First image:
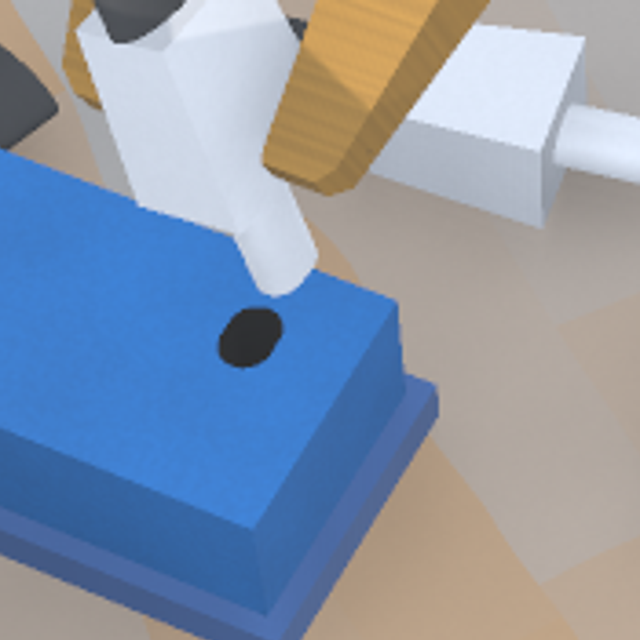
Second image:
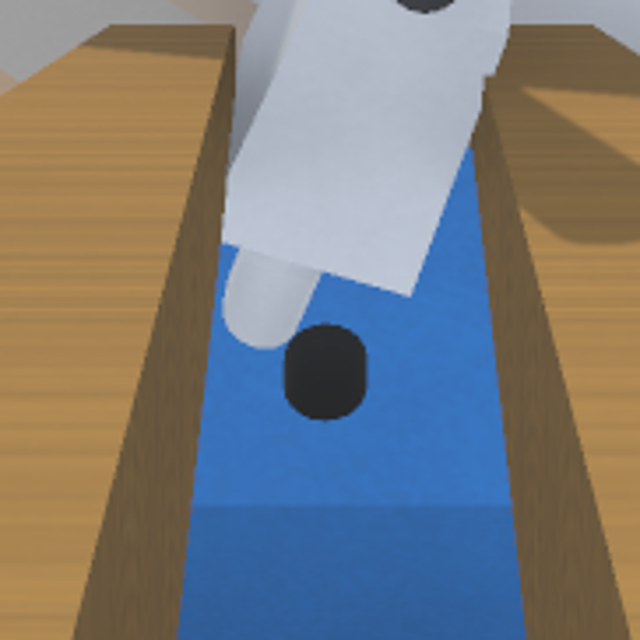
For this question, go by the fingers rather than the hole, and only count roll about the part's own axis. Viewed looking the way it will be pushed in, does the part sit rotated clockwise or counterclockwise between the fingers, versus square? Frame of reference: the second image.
clockwise

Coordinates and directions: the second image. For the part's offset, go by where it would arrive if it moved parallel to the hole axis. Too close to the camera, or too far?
Too close.

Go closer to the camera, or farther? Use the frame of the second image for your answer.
Farther.

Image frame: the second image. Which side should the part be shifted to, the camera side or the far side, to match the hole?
The far side, 2.0 mm.

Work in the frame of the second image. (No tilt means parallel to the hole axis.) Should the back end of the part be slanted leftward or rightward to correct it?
It should be slanted leftward.

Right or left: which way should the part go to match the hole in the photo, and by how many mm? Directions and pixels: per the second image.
Right, 3.9 mm

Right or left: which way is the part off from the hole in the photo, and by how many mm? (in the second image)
Left, 3.9 mm

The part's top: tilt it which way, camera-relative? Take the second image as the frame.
Away from the camera.

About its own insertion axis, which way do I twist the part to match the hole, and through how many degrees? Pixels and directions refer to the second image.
Counterclockwise, through 7 degrees.
